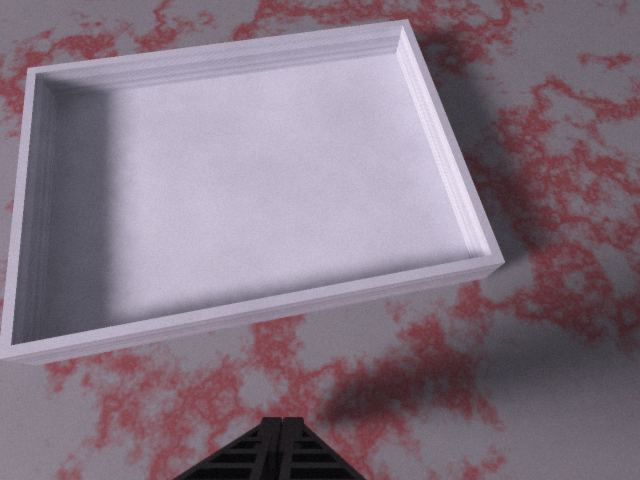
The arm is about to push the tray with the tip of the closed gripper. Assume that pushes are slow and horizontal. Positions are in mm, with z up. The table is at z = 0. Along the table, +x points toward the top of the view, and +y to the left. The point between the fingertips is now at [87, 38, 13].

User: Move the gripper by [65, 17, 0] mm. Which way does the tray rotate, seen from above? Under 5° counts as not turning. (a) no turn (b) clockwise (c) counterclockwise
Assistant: a

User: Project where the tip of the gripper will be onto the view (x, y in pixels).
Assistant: [246, 258]
